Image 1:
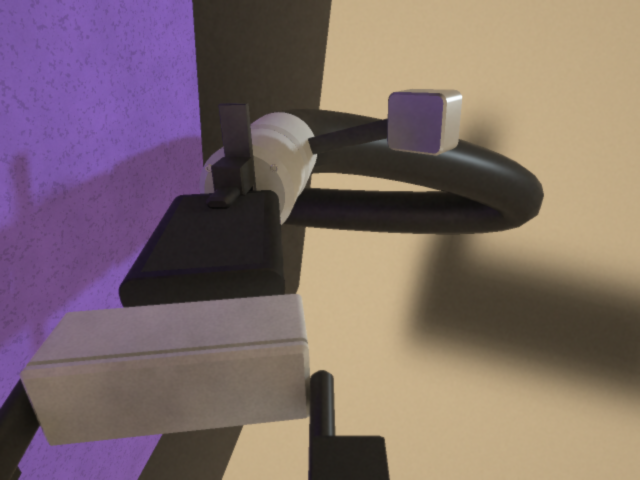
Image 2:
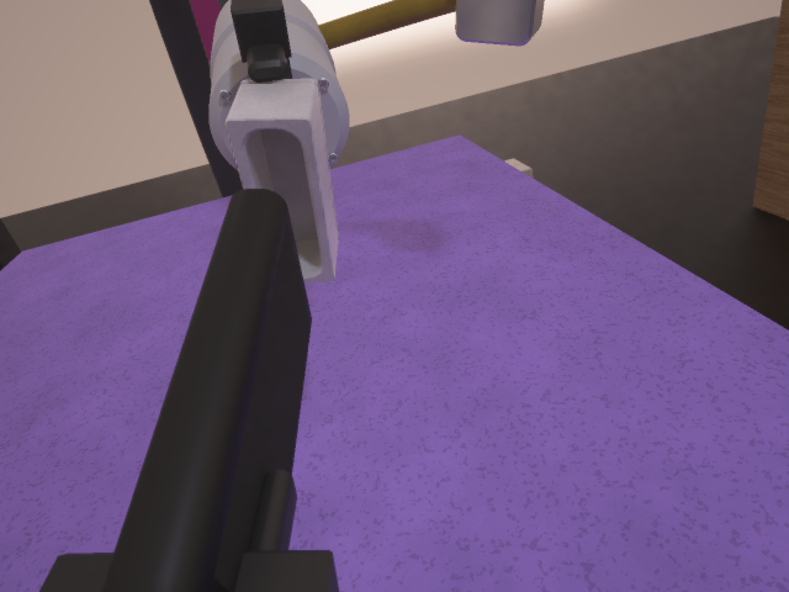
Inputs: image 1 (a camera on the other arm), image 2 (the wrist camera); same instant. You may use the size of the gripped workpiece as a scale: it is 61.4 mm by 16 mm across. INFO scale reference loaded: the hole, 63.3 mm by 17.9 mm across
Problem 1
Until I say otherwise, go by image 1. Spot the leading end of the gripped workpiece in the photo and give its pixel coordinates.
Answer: [203, 292]
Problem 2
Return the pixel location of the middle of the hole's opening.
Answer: [191, 336]
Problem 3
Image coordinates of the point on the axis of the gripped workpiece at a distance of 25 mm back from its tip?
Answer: [211, 262]
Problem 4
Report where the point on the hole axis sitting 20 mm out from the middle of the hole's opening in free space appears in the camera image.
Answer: [200, 302]
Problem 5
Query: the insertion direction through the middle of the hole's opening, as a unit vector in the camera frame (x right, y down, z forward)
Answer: [0.11, 0.41, -0.90]
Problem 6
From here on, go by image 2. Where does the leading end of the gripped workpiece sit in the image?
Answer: [276, 267]
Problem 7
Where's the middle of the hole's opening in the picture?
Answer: [287, 213]
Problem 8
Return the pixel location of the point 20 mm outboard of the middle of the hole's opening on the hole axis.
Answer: [279, 252]
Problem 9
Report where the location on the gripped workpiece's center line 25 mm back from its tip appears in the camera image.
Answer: [263, 330]
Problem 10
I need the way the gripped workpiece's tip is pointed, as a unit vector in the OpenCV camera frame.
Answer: [-0.01, -0.74, 0.67]
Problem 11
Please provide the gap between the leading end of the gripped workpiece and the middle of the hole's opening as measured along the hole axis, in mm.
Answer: 26.8 mm
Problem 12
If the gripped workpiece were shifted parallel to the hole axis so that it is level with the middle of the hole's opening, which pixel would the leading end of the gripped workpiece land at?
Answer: [287, 213]
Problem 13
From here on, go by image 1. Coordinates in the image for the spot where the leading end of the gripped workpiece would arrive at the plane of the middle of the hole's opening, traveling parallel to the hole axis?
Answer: [191, 336]
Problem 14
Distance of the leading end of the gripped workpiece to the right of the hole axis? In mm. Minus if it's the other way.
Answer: 0.0
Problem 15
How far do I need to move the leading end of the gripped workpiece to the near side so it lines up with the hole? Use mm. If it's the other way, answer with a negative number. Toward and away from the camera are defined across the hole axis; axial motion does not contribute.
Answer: 0.0
